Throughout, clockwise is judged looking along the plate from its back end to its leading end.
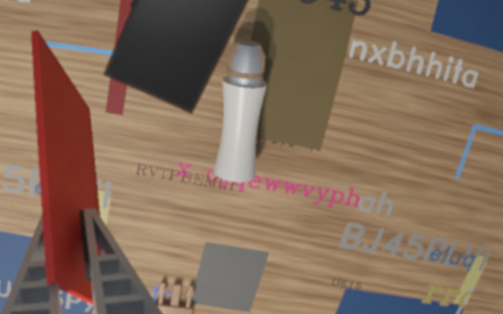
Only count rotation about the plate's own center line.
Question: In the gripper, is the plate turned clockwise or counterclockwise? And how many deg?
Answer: counterclockwise, 16°
